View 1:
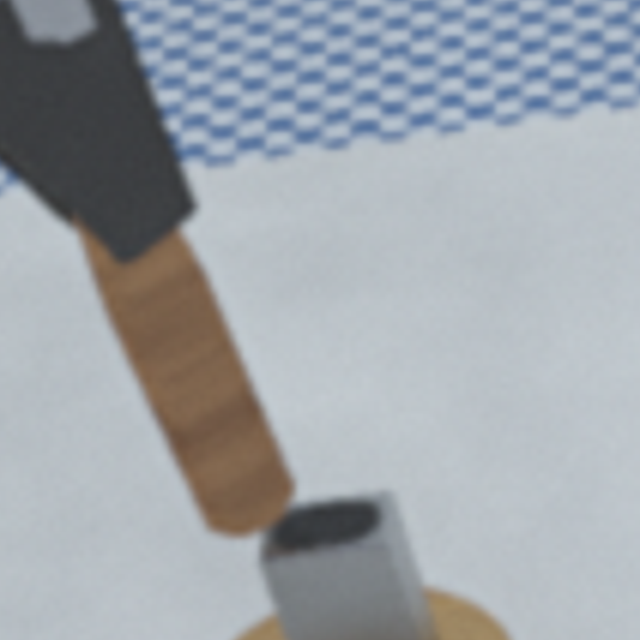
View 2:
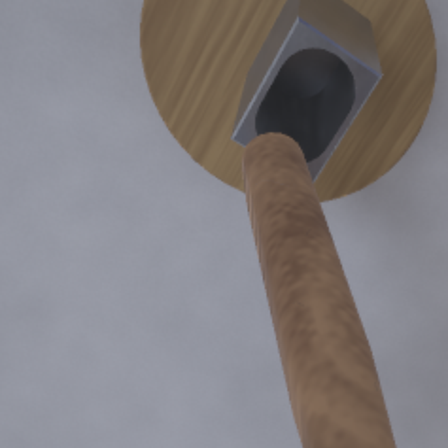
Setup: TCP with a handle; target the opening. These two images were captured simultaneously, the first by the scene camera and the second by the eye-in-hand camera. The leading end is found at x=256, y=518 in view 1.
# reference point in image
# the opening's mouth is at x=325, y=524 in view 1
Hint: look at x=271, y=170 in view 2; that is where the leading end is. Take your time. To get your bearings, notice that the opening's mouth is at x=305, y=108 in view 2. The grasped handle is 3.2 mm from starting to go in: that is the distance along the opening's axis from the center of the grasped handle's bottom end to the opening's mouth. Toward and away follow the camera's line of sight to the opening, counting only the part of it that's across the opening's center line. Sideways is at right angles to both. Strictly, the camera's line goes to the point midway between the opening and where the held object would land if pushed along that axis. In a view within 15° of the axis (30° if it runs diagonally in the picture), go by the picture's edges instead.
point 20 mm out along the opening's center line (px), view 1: x=293, y=429
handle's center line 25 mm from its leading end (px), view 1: x=212, y=418
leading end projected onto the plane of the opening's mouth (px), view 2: x=272, y=162
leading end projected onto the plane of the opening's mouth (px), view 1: x=261, y=532
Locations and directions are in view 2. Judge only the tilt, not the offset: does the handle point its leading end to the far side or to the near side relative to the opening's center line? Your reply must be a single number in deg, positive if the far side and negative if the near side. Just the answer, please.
-5
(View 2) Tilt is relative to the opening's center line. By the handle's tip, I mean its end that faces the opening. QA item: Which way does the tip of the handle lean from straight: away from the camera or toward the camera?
The tip leans 5° toward the camera.
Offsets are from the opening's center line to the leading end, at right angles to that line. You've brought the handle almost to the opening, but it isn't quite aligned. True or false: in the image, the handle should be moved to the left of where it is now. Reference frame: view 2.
False
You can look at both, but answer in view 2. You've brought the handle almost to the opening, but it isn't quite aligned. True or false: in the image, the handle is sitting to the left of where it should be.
True
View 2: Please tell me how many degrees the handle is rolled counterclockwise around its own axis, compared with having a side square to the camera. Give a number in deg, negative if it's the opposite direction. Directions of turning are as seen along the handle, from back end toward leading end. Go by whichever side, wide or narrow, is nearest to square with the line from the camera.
-9
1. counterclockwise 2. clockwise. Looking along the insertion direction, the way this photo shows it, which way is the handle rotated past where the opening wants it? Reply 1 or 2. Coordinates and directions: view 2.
1
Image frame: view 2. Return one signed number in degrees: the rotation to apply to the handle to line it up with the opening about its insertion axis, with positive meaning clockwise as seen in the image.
34
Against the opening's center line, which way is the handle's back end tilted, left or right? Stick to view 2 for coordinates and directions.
right
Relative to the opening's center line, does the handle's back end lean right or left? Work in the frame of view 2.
right
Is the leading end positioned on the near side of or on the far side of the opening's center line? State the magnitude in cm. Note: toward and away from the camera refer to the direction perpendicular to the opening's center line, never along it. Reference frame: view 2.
0.99 cm to the far side
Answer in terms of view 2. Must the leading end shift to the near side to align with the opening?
yes
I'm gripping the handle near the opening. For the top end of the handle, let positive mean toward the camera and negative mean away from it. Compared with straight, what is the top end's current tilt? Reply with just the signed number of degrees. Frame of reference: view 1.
12
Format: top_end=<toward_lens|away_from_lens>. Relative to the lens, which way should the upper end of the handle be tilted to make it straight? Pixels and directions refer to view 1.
top_end=away_from_lens
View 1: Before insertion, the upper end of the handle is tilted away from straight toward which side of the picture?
Left
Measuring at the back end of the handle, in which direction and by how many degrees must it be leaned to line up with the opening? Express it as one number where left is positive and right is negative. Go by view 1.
-3°
